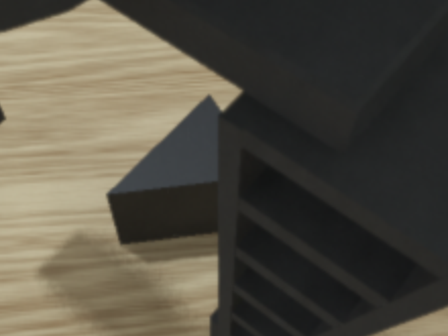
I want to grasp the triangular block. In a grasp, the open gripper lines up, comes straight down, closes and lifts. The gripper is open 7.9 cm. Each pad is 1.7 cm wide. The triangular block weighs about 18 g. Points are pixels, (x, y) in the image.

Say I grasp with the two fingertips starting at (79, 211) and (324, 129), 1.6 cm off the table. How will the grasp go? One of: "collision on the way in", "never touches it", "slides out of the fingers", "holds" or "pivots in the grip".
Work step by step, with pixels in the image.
Way in: clear.
The fingers overlap it by 1.5 cm from their tips.
Width at the pads: 4.1 cm
Once gripped, the pads press on it about 5° from head-on.
Weight: about 18 g
Center of mass: (196, 182), 0.5 cm horizontally from the middle of where it's gripped
The pads can hold that.
Answer: holds
